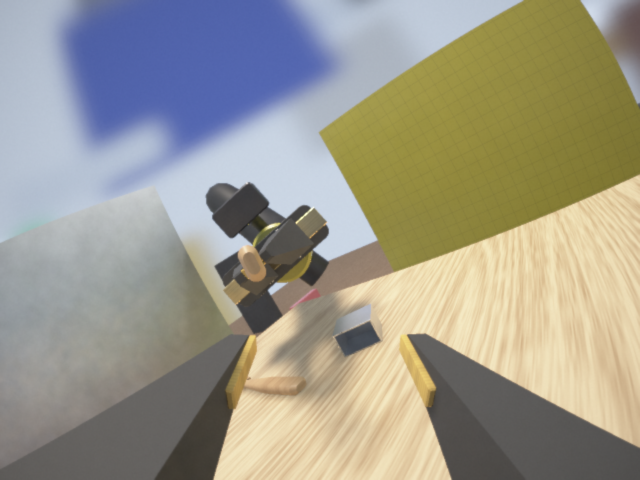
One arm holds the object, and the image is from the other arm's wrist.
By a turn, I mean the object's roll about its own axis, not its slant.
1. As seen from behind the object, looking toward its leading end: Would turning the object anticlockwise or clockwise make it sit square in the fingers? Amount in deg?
15.6° clockwise
